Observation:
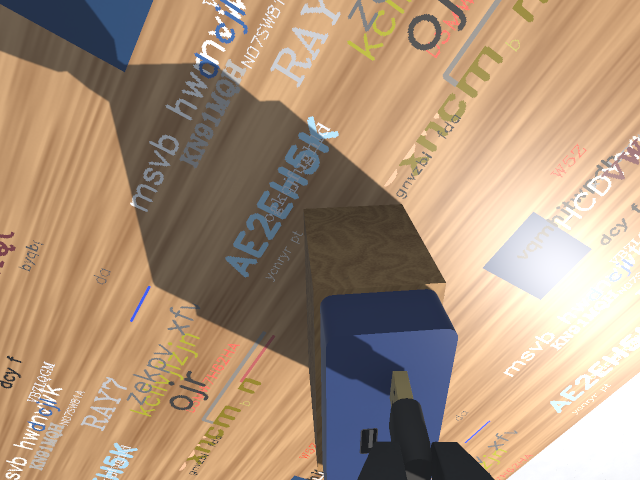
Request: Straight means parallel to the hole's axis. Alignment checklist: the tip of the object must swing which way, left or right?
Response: left
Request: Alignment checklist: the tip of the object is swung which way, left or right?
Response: right
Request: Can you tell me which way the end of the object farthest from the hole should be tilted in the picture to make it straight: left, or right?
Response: Right
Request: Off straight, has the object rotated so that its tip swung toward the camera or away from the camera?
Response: Away from the camera
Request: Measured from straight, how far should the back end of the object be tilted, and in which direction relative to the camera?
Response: 3°, away from the camera
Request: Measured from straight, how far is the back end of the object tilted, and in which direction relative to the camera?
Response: 3°, toward the camera
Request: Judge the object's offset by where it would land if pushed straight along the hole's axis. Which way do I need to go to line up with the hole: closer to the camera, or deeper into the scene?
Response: Deeper into the scene.
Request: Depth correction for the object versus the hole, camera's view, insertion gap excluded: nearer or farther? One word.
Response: farther
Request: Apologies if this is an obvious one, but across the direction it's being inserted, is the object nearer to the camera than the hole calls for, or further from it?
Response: nearer
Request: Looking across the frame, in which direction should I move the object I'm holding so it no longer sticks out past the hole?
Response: To the left.
